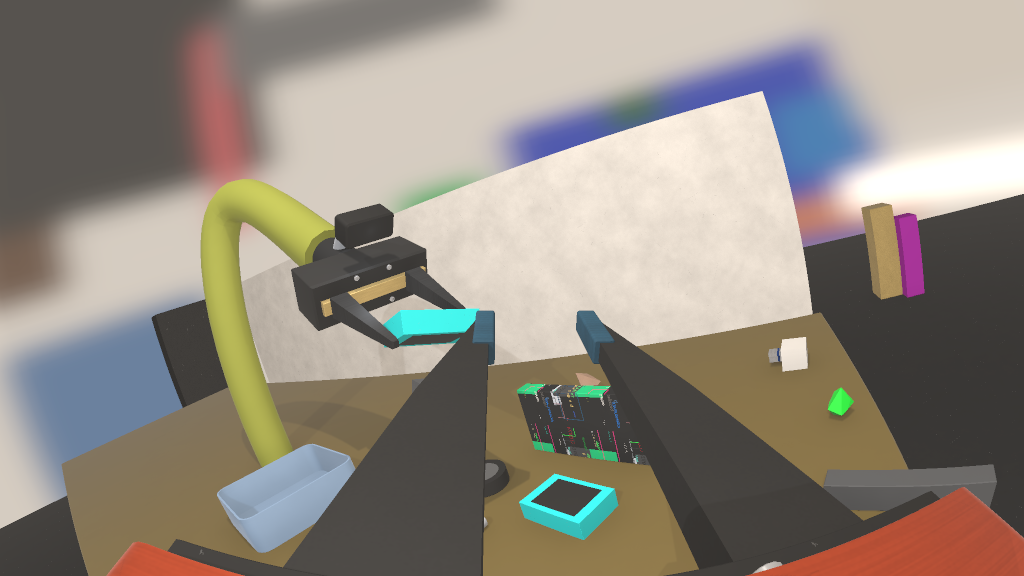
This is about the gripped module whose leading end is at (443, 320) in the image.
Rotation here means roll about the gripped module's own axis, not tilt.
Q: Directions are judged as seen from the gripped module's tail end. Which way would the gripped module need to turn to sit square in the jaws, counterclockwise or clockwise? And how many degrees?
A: clockwise, 19°
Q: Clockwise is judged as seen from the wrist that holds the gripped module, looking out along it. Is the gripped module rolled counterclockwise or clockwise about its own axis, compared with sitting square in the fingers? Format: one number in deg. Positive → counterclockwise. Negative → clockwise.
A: 19
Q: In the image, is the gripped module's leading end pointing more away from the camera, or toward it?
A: toward
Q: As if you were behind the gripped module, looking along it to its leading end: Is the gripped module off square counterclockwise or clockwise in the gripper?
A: counterclockwise
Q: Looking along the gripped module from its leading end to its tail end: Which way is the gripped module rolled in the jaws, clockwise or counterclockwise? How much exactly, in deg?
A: clockwise, 19°
